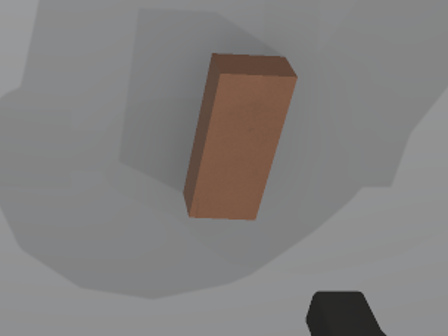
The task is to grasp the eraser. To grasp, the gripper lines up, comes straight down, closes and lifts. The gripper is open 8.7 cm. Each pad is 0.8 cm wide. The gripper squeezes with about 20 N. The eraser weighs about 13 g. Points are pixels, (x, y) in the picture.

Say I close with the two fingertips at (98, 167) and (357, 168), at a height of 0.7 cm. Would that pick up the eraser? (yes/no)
yes
